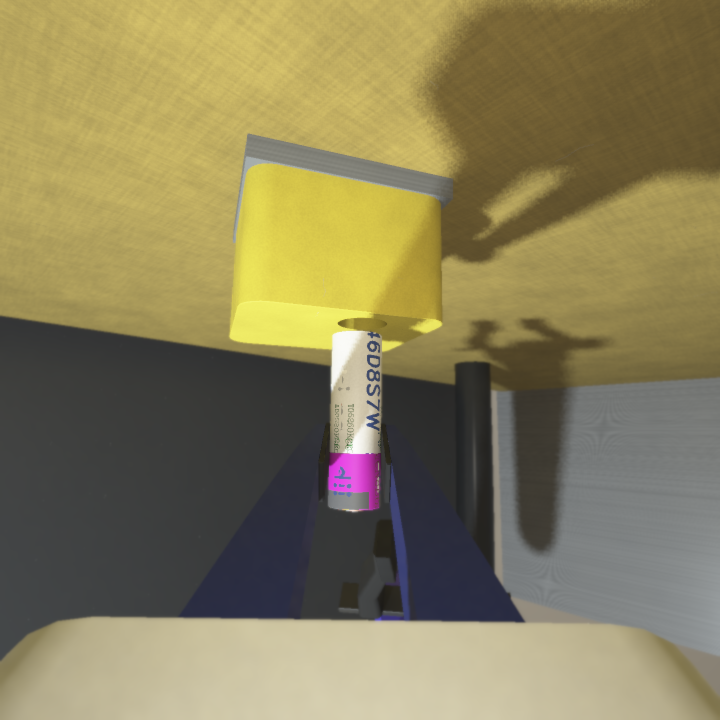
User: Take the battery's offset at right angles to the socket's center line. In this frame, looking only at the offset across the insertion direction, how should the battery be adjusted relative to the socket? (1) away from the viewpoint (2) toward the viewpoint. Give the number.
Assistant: 1
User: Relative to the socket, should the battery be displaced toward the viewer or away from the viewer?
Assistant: Away from the viewer
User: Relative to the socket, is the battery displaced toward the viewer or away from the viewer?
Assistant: Toward the viewer
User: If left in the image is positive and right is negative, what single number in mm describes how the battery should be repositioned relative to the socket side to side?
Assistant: -2.1 mm
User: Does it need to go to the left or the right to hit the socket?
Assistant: right
